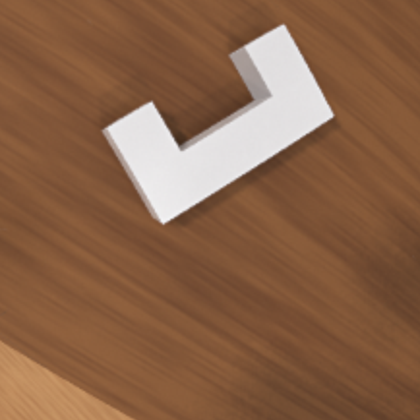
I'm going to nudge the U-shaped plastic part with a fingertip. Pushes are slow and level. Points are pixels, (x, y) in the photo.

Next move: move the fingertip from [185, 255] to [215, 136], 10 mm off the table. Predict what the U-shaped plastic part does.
It slides, and turns clockwise by about 20° (seen from above).
